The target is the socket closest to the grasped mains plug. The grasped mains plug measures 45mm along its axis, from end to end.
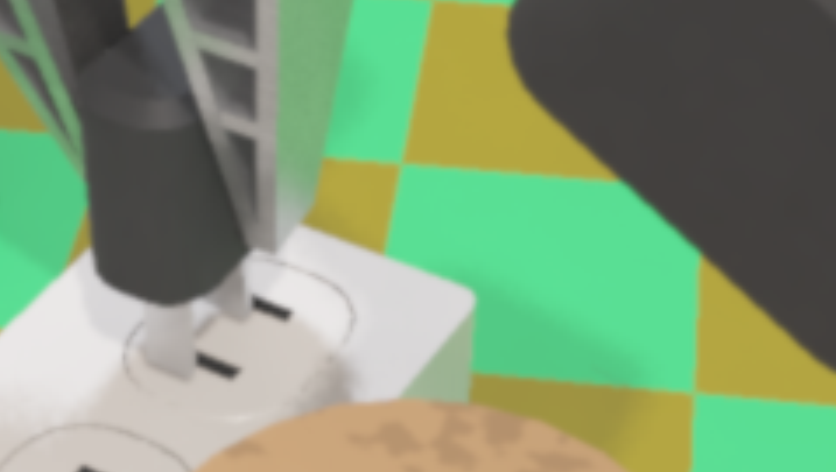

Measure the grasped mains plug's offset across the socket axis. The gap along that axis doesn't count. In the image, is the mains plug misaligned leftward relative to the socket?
Yes
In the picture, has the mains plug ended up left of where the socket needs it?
Yes
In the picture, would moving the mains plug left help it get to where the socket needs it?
No
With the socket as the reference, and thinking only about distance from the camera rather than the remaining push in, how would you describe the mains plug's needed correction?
Further from the camera
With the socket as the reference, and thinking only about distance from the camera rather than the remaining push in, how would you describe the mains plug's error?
Closer to the camera than the target
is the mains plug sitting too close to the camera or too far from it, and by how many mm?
too close to the camera, 2.5 mm
